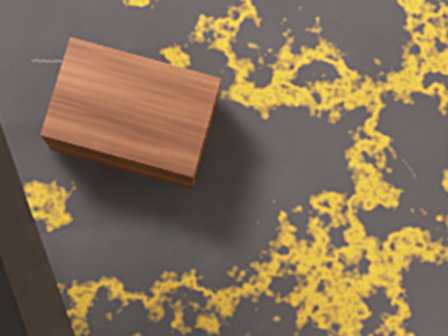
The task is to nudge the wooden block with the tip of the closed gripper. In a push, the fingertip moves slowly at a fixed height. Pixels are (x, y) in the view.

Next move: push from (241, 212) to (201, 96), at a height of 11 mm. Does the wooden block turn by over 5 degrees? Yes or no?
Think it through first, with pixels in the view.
In the view, it goes mostly up.
The center of mass is at (133, 115).
The push's line passes right of the center of mass.
Pushing up, right of the center of mass, turns it counterclockwise.
Answer: Yes
